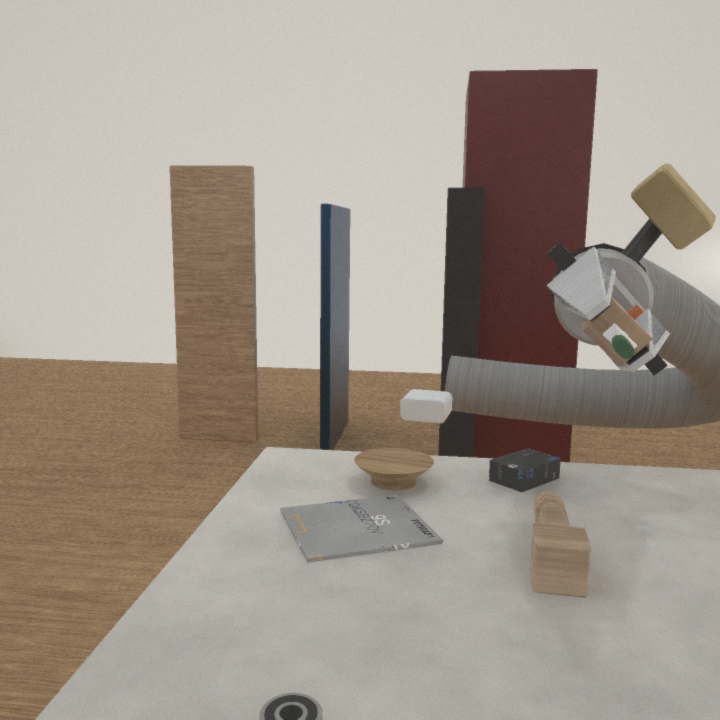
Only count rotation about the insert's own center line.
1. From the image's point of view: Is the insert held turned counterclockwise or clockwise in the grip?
counterclockwise
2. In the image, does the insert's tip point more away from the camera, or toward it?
toward
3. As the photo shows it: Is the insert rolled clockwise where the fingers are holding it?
no
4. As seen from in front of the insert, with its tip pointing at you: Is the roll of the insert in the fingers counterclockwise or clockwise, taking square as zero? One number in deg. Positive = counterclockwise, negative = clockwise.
5
